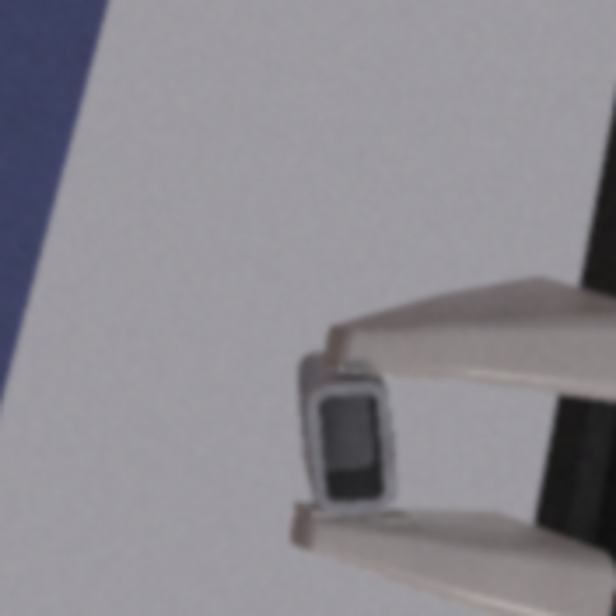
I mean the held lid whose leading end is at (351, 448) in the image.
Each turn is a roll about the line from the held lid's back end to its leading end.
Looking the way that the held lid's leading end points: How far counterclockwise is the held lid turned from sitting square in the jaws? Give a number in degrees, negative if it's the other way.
-15.1
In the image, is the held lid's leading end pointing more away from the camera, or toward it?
toward
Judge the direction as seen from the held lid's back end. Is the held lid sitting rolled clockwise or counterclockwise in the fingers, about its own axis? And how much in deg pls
clockwise, 15.1°
